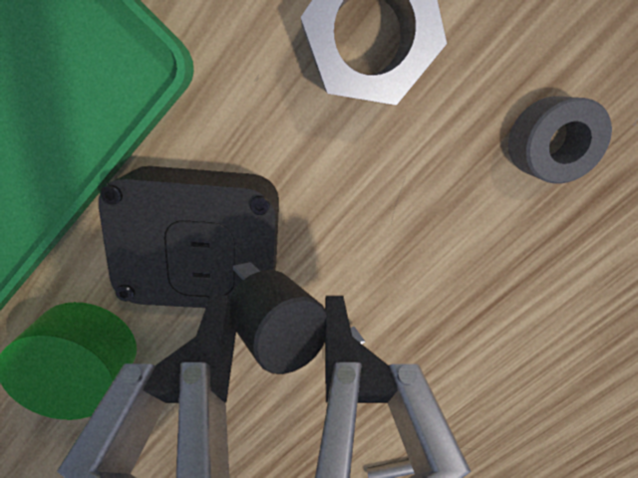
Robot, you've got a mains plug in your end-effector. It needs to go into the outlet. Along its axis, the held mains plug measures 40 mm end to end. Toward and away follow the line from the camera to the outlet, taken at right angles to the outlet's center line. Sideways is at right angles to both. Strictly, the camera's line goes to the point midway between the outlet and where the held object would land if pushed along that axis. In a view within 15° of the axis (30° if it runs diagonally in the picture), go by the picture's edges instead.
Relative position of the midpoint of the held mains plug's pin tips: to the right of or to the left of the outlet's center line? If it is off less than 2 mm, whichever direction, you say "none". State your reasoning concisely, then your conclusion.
Tip at (242, 282), outlet at (200, 260)
Gap along the axis ≈ 8.8 mm
Pushed straight in, it lands at (246, 270)
Its miss has a component of 46.0 px to the right
Scale that way ≈ 2.73 px/mm
Offset = 46.0 / 2.73 = 16.8 mm
Answer: right
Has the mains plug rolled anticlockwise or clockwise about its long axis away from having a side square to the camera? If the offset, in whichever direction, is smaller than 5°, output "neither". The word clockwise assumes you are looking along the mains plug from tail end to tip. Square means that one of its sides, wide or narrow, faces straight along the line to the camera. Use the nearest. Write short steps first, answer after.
Across its tip, its midline runs from (234, 284) to (251, 280)
Square to the camera, that would run from (236, 288) to (249, 275)
So it's rolled about 34° clockwise
Answer: clockwise
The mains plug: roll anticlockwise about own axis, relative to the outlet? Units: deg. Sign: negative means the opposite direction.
4
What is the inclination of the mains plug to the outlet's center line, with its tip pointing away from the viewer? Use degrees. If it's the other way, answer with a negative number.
17
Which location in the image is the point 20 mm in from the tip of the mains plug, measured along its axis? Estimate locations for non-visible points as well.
(265, 305)
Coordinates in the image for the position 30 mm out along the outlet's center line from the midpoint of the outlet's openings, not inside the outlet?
(174, 306)
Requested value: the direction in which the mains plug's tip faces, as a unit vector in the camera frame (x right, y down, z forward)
[-0.51, -0.28, 0.81]
